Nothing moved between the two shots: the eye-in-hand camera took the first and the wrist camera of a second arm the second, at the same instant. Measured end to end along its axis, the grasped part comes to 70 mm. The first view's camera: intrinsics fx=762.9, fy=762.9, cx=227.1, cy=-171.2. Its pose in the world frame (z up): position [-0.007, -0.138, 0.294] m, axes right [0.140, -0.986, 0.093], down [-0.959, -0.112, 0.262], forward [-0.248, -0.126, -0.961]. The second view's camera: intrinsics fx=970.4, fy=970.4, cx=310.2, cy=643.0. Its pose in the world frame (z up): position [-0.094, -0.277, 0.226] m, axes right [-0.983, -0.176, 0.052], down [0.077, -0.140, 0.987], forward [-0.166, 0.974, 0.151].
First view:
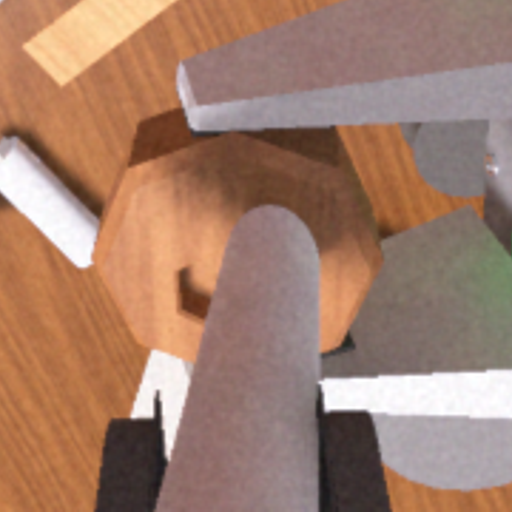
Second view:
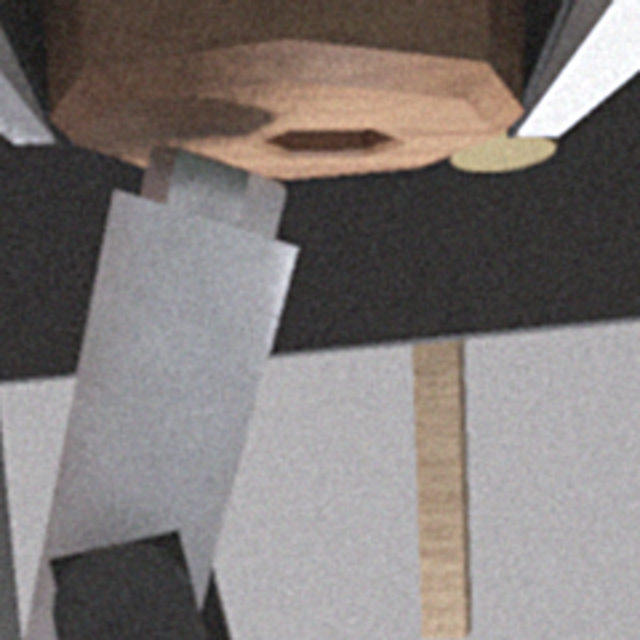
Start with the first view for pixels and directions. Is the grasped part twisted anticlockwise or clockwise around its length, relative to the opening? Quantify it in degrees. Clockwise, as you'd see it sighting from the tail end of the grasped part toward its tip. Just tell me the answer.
0°
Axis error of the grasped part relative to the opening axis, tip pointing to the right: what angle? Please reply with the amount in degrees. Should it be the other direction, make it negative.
5
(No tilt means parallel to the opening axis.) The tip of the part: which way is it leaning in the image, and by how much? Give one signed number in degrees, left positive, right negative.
-5°
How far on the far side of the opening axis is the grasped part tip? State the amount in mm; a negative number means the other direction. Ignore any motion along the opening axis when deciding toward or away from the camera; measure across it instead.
-12
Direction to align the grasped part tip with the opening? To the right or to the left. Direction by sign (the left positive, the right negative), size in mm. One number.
9
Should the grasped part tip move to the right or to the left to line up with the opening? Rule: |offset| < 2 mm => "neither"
left
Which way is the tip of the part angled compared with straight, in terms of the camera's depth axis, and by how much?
Away from the camera, 17°
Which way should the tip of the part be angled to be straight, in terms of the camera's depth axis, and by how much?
Toward the camera, 17°
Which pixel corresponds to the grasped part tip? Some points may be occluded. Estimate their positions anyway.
[273, 252]
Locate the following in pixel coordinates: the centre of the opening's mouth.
[219, 293]
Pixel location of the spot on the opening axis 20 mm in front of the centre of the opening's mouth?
[213, 402]
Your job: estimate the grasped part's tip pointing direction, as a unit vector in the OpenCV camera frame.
[0.12, 0.07, 0.99]
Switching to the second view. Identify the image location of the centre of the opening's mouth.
[328, 145]
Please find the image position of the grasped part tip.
[220, 164]
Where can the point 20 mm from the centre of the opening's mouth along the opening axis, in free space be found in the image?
[330, 329]
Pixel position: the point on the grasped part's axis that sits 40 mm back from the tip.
[136, 521]
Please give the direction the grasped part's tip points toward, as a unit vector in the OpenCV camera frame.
[0.28, -0.90, -0.34]
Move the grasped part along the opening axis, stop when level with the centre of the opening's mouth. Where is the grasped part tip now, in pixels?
[218, 127]
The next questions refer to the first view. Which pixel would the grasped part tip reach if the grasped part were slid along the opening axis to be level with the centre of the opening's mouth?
[273, 236]
